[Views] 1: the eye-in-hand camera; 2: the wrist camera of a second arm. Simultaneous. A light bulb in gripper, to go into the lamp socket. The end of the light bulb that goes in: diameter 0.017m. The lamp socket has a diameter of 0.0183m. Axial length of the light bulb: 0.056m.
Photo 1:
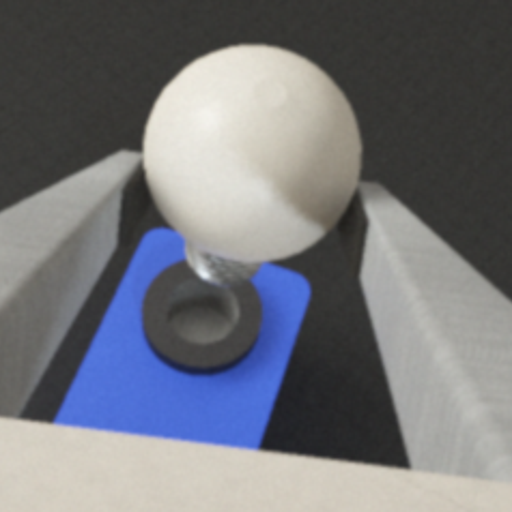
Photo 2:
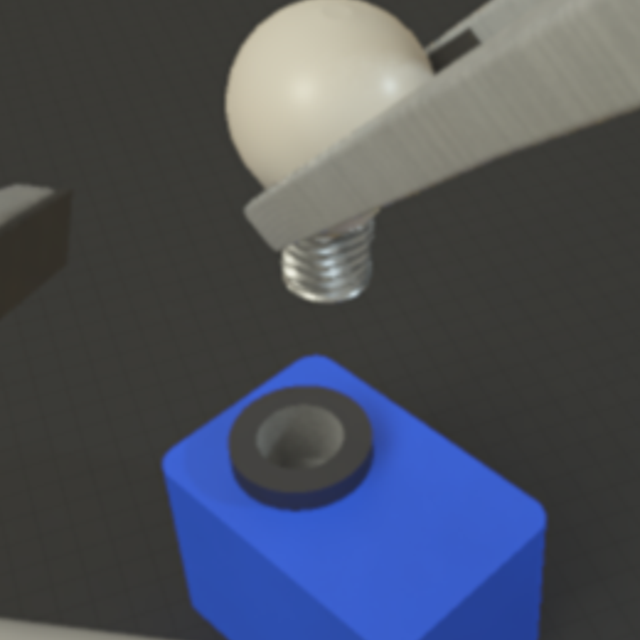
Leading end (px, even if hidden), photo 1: [225, 250]
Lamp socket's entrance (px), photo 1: [202, 309]
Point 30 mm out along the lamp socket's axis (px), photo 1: [208, 252]
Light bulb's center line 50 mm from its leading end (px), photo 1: [263, 115]
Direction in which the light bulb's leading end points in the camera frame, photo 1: [-0.14, 0.47, 0.87]
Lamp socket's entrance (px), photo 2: [300, 436]
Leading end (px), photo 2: [326, 276]
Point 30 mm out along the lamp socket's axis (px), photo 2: [288, 332]
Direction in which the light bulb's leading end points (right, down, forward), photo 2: [-0.06, 0.76, 0.64]
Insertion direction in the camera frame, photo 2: [0.03, 0.76, 0.65]
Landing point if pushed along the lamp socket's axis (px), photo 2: [339, 438]
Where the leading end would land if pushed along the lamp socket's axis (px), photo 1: [213, 339]
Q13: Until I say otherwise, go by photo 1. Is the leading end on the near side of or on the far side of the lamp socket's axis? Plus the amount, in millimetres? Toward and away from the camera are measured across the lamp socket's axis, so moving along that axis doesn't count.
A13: Near side, 7.6 mm
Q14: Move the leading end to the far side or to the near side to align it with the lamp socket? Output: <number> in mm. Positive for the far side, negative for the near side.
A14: 7.6
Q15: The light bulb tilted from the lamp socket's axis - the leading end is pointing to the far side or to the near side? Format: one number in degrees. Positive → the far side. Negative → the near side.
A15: 4
